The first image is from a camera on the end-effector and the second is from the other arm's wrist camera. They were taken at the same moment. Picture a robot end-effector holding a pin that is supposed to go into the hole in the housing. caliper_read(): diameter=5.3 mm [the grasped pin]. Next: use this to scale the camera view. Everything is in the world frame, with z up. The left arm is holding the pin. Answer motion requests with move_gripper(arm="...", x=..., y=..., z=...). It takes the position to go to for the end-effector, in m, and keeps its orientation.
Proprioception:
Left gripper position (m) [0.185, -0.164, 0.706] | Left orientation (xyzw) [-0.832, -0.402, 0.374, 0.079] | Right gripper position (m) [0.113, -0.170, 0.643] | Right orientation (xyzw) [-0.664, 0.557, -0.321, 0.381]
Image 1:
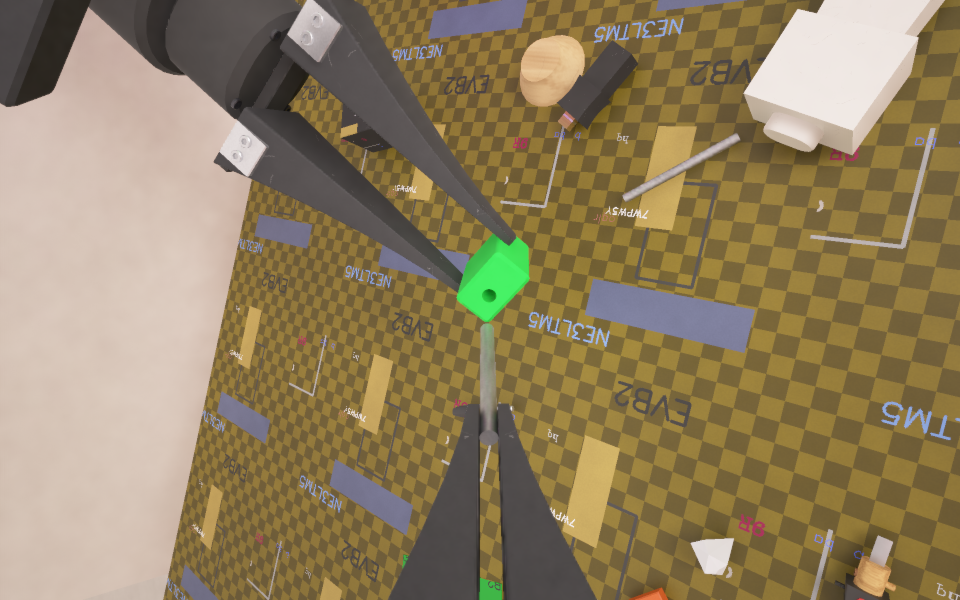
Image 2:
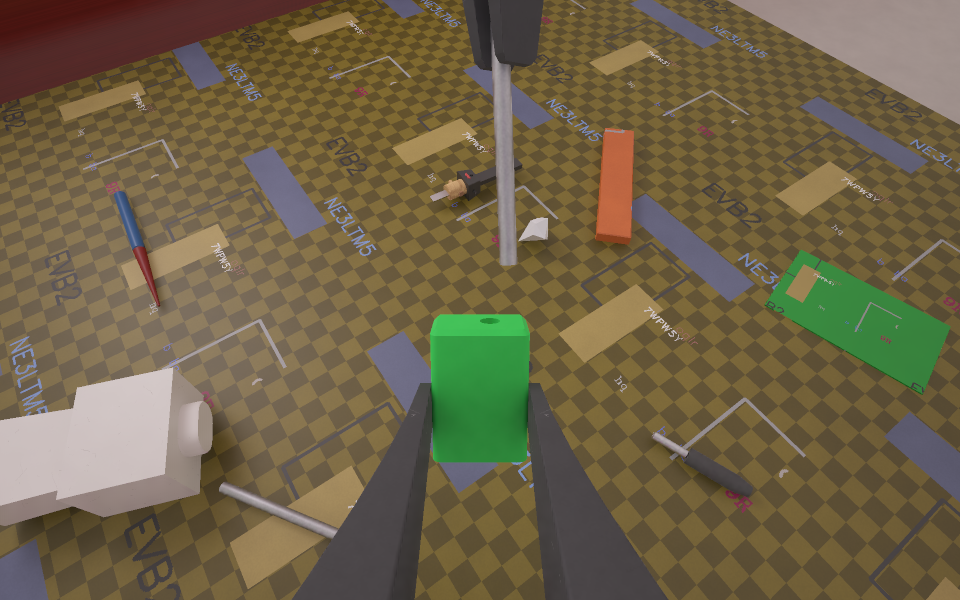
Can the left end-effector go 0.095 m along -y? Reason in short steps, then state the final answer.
Now at [0.185, -0.164, 0.706]
Move by [0.000, -0.095, 0.000]
x: 0.185 + 0.000 = 0.185
y: -0.164 - 0.095 = -0.259
z: 0.706 + 0.000 = 0.706
Answer: move_gripper(arm="left", x=0.185, y=-0.259, z=0.706)
